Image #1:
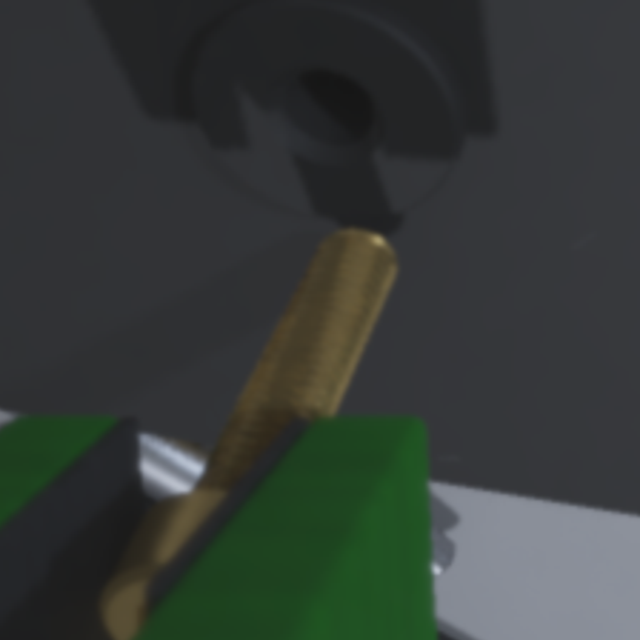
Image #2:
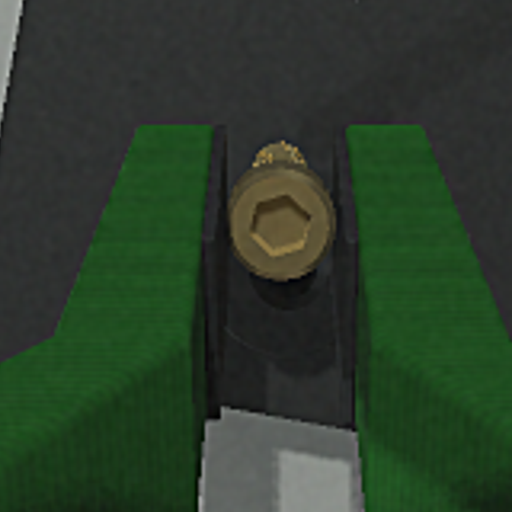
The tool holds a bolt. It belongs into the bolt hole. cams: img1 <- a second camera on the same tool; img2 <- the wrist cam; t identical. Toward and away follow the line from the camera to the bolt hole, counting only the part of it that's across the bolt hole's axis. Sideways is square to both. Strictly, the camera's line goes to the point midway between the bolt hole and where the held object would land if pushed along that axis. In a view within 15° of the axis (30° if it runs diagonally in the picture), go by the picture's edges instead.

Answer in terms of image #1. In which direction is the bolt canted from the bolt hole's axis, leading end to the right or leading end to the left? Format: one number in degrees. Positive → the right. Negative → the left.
-2
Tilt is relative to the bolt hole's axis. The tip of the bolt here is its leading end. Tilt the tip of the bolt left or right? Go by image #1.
Right
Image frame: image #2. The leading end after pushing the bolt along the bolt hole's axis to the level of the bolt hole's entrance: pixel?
(279, 166)
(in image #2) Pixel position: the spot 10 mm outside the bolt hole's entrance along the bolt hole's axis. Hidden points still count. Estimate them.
(293, 293)
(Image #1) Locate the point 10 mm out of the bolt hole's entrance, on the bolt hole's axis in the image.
(267, 203)
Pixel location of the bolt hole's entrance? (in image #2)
(288, 271)
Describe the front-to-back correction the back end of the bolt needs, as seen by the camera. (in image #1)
Leaning away from the camera
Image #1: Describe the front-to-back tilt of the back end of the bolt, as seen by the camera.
Leaning toward the camera
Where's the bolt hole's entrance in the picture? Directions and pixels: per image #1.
(324, 116)
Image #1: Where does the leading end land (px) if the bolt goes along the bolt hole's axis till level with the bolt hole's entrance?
(366, 244)
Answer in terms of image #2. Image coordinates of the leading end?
(279, 168)
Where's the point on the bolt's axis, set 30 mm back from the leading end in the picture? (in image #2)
(280, 220)
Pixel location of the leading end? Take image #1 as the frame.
(358, 258)
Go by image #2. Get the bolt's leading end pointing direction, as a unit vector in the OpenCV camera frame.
[0.05, 0.00, 1.00]
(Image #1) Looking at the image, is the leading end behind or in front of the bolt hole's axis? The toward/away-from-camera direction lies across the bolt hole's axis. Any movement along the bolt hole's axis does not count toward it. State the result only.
Behind
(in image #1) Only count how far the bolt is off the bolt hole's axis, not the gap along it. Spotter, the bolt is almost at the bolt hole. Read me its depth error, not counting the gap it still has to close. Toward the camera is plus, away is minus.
-9.2 mm
